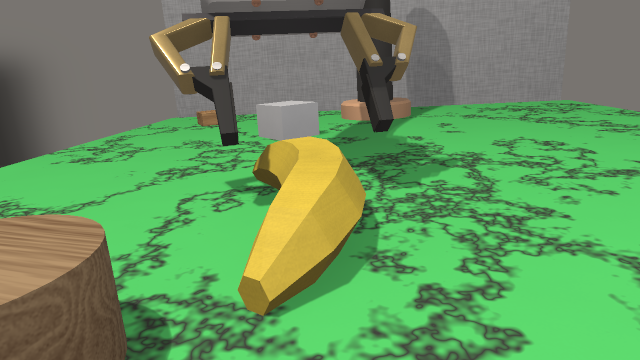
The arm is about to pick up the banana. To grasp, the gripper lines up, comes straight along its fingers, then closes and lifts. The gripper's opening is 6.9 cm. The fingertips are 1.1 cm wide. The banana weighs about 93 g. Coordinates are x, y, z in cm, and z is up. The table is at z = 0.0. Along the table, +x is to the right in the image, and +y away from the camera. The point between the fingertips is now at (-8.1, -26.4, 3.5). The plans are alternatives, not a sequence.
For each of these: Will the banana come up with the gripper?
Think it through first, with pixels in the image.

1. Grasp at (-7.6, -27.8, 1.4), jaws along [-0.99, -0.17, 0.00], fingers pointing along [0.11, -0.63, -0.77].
Open fingertips: (247, 187) and (392, 173)
Their height above the table: 1.4 cm
Way in: clear.
The fingers overlap it by 2.6 cm from their tips.
Width at the pads: 3.5 cm
Once gripped, the pads press on it head-on.
Weight: about 93 g
Center of mass: (306, 185)
The pads can hold that.
Answer: Yes.

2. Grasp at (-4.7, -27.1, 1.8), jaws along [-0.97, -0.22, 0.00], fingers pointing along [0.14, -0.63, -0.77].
Open fingertips: (311, 173) and (446, 158)
Their height above the table: 1.8 cm
Way in: a finger hits the banana at (299, 141).
Answer: No.

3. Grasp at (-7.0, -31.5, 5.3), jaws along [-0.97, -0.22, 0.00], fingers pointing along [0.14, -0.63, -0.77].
Open fingertips: (234, 109) and (420, 95)
Their height above the table: 5.3 cm
Way in: clear.
Between the pads: nothing. They close 2.7 cm short of it.
Answer: No.

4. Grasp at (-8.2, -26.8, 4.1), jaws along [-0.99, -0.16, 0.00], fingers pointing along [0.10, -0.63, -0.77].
Open fingertips: (233, 127) and (377, 116)
Their height above the table: 4.1 cm
Way in: clear.
Between the pads: nothing. They close 0.9 cm short of it.
Answer: No.
